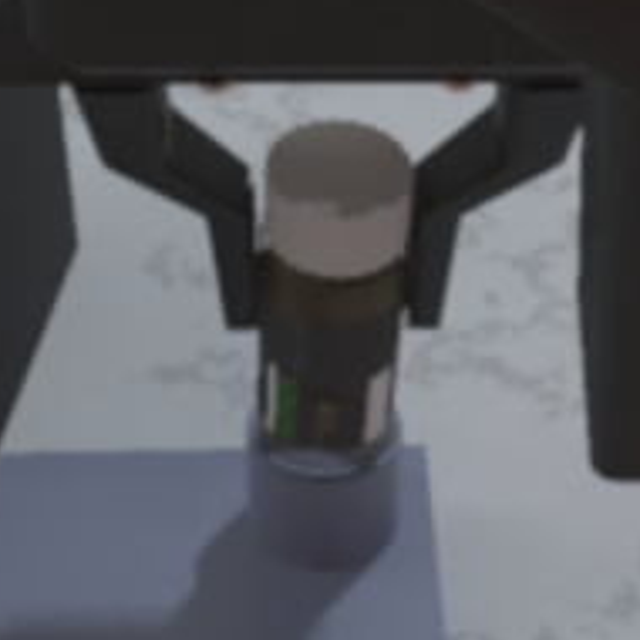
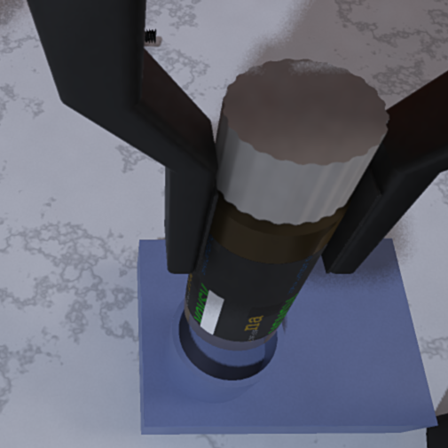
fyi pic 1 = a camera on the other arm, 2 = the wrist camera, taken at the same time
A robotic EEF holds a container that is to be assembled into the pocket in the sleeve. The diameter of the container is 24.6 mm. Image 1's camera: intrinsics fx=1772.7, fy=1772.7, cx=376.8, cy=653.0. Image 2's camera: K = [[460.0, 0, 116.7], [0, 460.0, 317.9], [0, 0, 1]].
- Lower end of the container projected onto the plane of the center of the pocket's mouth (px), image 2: (227, 316)
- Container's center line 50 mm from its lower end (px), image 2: (284, 161)
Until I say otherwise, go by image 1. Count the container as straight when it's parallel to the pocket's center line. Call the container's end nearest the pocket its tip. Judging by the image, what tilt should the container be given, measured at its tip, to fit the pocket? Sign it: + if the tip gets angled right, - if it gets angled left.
2.5°
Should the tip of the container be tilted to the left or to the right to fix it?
The tip should be tilted to the right.
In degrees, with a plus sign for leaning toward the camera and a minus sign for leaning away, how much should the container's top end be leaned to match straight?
-8.0°
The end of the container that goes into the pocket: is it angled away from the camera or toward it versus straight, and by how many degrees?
Away from the camera, 8.0°
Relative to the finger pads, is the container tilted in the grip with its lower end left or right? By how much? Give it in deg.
Left, 2.3°
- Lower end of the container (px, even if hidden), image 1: (323, 426)
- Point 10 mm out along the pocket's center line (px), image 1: (324, 386)
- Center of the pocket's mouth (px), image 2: (227, 332)
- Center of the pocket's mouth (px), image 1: (324, 428)
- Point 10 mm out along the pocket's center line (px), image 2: (237, 319)
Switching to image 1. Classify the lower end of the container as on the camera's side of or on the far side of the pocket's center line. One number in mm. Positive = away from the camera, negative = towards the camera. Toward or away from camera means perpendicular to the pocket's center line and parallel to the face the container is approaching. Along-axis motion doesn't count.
-4
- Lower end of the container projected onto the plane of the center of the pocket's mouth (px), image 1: (323, 443)
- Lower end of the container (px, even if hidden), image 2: (230, 310)
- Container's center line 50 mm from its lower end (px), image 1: (336, 217)
